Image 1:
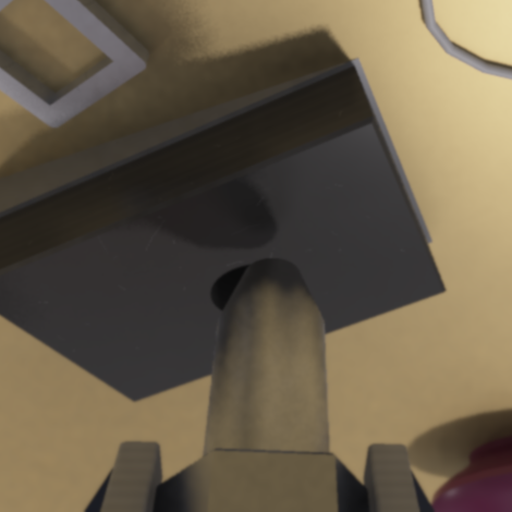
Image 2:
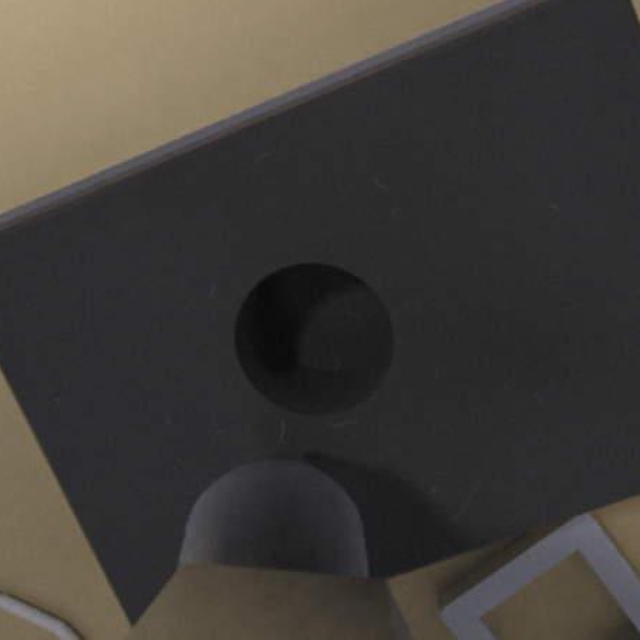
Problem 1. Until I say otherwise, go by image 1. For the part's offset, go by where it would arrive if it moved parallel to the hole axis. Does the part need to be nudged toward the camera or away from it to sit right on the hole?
Away from it
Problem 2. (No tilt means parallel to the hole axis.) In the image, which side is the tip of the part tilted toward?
Right
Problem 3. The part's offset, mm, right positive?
4.5 mm
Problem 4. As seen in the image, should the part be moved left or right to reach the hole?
Left
